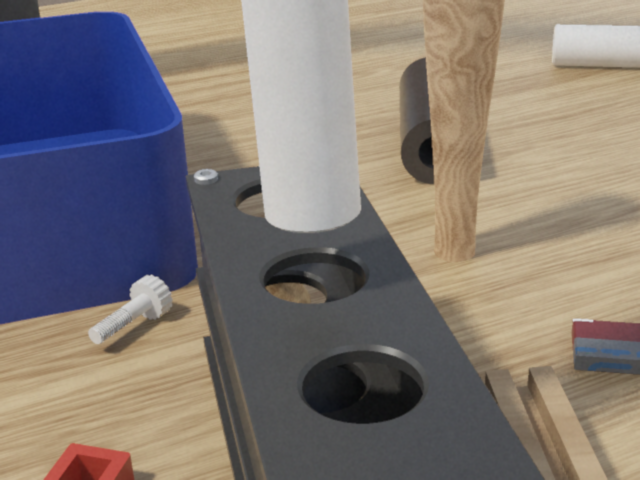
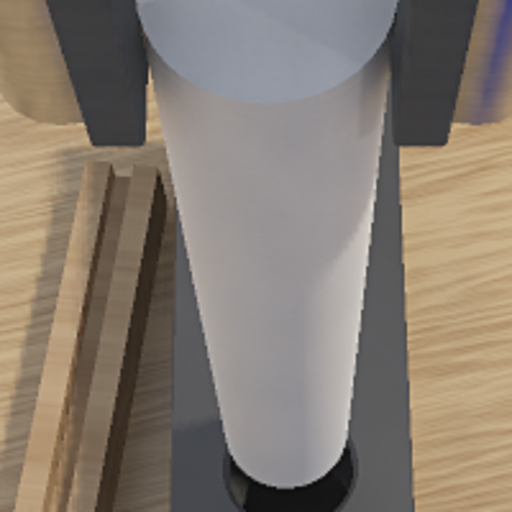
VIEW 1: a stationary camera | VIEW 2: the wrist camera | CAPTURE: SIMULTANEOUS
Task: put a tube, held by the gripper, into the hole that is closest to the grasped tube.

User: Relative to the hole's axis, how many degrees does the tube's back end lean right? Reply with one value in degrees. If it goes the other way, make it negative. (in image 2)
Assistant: 1.4
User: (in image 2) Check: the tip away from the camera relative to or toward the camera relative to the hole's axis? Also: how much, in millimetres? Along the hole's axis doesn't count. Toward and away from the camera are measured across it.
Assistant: away, 1.4 mm
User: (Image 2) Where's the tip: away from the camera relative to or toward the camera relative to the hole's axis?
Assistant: away
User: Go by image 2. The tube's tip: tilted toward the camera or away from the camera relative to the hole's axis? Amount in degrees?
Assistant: away, 3.4 degrees
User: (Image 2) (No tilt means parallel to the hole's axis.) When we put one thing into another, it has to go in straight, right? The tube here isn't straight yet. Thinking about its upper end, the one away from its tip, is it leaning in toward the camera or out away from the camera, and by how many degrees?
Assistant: In toward the camera, 3.4 degrees.
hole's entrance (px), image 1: (314, 274)
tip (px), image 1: (313, 214)
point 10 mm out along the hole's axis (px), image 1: (312, 237)
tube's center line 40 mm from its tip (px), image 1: (298, 45)
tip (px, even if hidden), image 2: (286, 430)
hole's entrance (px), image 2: (290, 466)
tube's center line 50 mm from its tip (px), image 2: (281, 329)
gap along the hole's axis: 17.0 mm
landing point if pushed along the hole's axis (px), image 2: (290, 460)
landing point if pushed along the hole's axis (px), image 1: (315, 276)
